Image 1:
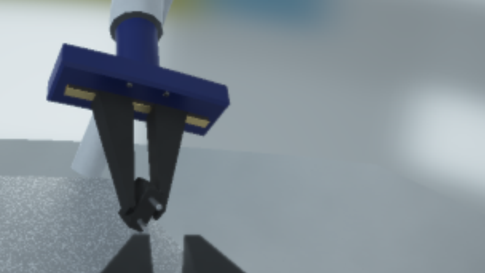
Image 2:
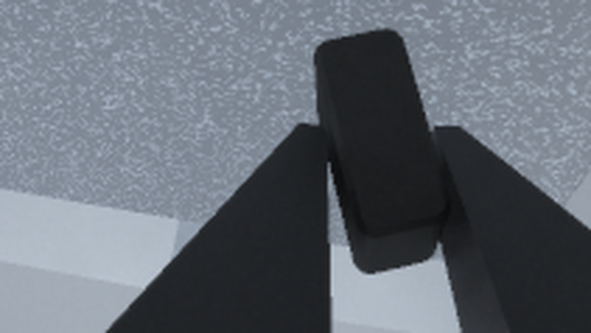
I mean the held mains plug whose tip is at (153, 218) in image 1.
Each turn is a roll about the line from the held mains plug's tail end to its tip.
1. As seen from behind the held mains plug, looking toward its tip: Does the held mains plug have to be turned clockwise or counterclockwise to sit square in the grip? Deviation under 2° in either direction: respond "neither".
clockwise

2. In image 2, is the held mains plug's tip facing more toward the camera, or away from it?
away
